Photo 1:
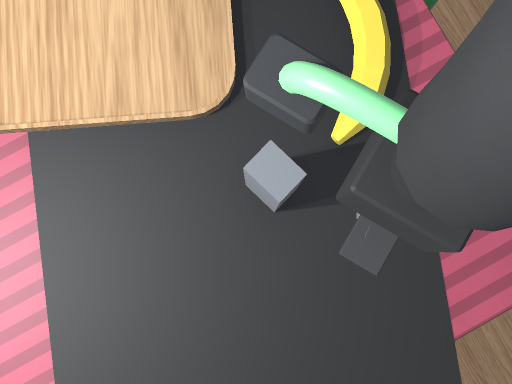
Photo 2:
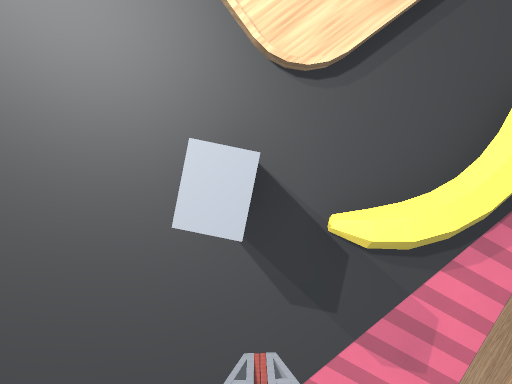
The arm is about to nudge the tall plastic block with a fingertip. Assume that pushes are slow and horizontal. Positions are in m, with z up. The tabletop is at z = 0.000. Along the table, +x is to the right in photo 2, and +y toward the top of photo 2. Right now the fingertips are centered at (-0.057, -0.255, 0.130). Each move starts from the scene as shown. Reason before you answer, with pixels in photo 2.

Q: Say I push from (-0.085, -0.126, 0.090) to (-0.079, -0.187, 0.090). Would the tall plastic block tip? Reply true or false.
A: Center of mass: (226, 185)
Path: (199, 56) to (213, 187)
The push is 0.090 m up, and the edge of the base is 0.022 m past the center of mass.
Tipping takes table friction over about 0.2, and most tables have more.
Answer: true

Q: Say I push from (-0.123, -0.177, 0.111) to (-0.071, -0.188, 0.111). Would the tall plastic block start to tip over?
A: Center of mass: (226, 185)
Path: (103, 163) to (228, 192)
The push is 0.111 m up, and the edge of the base is 0.015 m past the center of mass.
Tipping takes table friction over about 0.1, and most tables have more.
Answer: Yes.
